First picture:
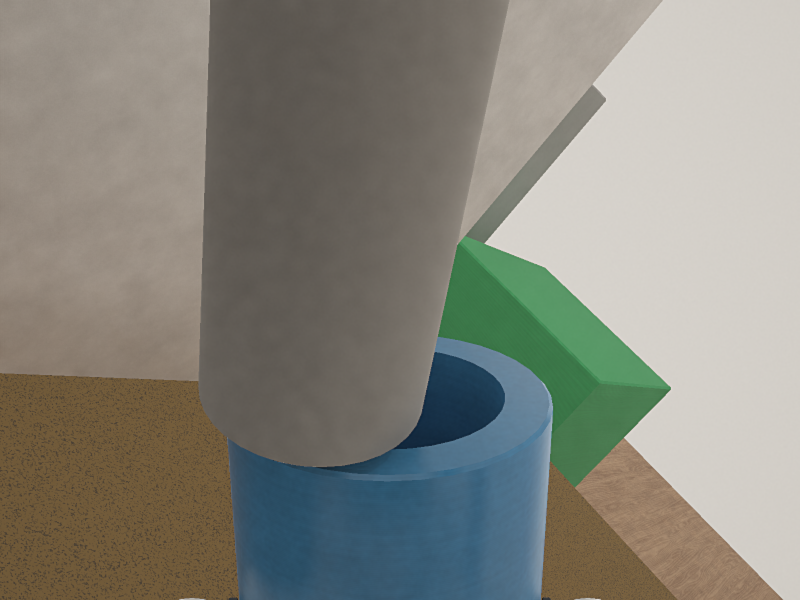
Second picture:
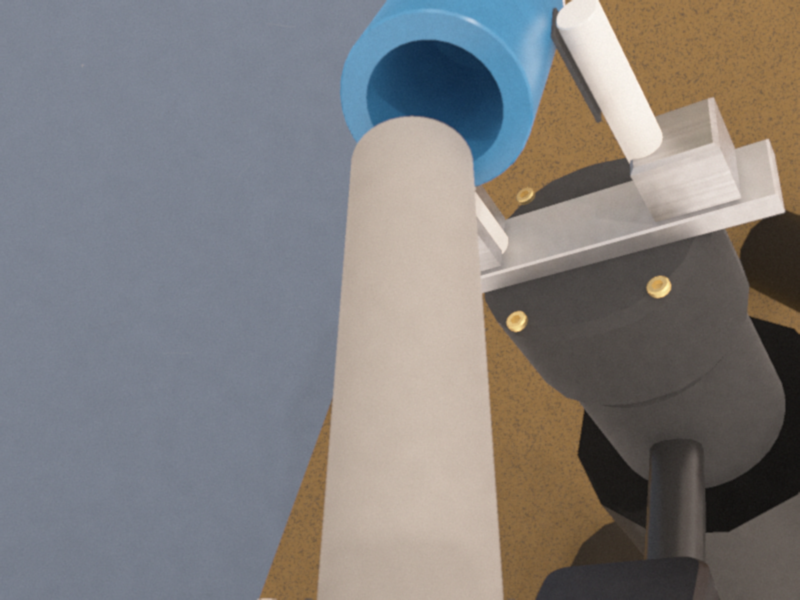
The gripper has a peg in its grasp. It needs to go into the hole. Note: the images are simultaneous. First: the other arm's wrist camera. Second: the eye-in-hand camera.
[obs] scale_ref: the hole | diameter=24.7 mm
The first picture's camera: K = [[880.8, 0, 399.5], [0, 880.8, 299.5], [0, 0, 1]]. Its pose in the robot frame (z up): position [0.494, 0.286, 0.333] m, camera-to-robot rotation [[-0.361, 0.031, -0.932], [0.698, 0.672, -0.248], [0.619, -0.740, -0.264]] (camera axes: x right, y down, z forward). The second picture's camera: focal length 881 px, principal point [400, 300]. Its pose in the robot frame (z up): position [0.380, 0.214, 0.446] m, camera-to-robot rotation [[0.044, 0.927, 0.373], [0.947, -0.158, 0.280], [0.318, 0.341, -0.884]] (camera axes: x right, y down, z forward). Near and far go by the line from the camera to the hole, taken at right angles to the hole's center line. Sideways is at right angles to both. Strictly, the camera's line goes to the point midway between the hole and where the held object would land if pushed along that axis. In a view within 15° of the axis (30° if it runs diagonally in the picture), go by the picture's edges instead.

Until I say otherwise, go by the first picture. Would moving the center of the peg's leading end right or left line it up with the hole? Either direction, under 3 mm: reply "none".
Right

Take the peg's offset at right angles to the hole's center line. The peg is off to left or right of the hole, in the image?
Left

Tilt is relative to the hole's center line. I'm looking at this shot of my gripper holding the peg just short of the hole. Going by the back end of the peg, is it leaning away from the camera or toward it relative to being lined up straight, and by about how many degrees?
Toward the camera, 14°

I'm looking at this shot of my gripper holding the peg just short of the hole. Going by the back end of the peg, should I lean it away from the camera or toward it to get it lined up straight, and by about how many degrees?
Away from the camera, 14°

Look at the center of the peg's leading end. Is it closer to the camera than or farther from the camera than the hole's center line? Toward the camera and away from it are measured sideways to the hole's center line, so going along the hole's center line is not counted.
Closer

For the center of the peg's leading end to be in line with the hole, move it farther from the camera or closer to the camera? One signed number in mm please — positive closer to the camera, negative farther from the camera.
-6.6

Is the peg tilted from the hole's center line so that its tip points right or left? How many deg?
Left, 8°

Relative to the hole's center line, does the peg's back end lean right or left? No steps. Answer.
Right
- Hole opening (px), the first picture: [389, 392]
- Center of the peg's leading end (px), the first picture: [311, 398]
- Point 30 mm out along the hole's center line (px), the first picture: [388, 108]
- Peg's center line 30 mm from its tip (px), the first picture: [346, 111]
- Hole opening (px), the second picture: [433, 107]
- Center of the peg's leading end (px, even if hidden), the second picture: [412, 162]
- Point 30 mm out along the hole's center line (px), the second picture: [387, 198]
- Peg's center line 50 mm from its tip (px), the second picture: [411, 383]
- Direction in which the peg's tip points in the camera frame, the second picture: [0.01, -0.74, 0.68]
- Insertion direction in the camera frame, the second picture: [0.26, -0.62, 0.74]
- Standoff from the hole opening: 2.8 mm
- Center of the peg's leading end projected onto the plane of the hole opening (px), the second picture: [415, 154]
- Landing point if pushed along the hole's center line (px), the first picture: [312, 423]

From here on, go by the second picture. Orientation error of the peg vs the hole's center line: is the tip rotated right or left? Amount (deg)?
Left, 16°
